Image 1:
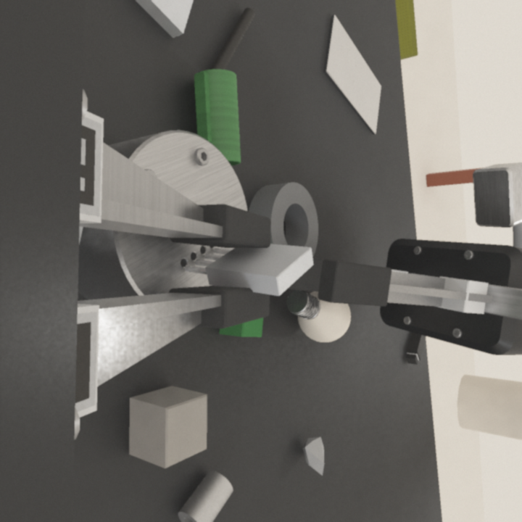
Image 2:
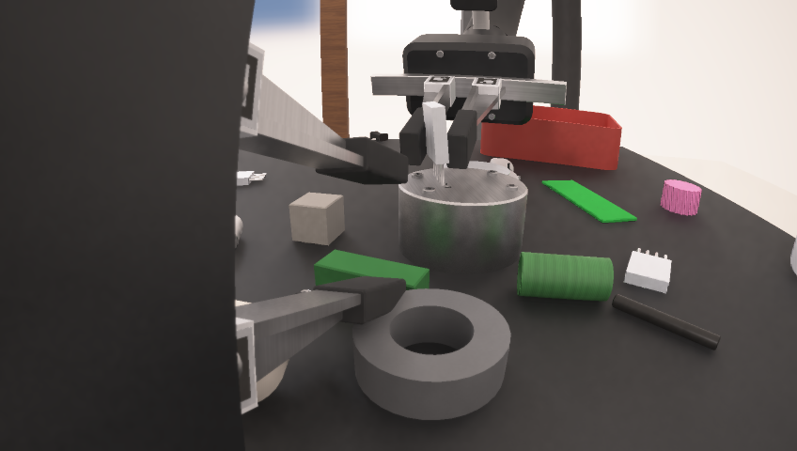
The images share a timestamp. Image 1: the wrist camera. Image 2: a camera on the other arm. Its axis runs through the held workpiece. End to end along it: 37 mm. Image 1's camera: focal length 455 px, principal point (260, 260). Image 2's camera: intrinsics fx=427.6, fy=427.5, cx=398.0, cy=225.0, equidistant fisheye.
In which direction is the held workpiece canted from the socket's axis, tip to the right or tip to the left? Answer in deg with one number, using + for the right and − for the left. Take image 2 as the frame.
6

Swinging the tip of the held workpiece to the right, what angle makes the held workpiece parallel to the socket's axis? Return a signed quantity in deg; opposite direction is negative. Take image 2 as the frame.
-6

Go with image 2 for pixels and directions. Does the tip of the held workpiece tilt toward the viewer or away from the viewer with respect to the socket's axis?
Away

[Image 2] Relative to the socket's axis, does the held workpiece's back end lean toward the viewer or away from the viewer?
Toward

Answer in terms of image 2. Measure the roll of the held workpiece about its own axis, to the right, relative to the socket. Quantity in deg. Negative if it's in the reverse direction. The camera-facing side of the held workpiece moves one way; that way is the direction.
-1

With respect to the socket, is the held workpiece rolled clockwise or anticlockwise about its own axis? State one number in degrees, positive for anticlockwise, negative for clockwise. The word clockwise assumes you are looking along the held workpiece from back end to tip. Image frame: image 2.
-1

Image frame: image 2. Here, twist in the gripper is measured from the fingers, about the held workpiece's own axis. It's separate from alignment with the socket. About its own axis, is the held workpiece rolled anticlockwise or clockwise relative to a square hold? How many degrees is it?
25 deg anticlockwise

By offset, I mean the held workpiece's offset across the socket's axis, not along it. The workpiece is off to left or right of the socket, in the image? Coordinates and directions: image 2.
Left

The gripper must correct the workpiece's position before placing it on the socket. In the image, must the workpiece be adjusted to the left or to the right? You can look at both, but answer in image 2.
To the right

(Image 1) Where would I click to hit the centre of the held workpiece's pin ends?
(201, 259)

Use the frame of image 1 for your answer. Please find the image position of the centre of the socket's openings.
(198, 253)

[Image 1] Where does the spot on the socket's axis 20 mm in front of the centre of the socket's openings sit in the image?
(244, 252)

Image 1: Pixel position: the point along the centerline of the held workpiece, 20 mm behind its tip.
(249, 264)

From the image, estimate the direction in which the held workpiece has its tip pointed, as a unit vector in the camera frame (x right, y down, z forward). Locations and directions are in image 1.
[-0.83, -0.09, 0.55]

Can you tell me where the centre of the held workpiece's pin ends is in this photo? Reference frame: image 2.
(439, 180)

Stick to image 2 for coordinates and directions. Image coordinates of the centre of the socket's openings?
(443, 182)

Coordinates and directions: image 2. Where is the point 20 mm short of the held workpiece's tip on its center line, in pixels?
(436, 140)

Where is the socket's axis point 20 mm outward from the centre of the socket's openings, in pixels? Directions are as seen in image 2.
(444, 141)

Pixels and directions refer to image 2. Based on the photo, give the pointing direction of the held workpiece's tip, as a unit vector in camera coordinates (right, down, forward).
[0.10, 0.92, 0.39]

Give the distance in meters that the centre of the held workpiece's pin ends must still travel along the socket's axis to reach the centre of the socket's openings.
0.0009 m

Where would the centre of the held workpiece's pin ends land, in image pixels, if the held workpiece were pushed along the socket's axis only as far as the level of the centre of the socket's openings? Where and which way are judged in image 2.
(439, 182)

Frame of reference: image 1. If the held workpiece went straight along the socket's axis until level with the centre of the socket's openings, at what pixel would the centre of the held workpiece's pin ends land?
(199, 259)
